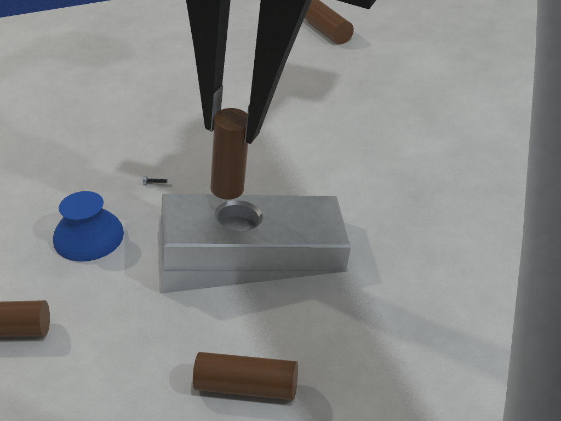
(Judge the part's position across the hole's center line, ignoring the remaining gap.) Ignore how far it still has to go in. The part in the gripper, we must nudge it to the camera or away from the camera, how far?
To the camera, 6.1 mm.
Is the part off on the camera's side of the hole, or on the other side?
the other side
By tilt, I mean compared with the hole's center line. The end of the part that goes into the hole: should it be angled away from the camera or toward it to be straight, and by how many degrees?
Toward the camera, 5°
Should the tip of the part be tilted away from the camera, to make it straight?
No
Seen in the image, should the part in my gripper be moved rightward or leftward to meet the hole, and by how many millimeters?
Rightward, 8.6 mm
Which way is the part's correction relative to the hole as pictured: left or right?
Right
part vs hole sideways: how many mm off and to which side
8.6 mm, left
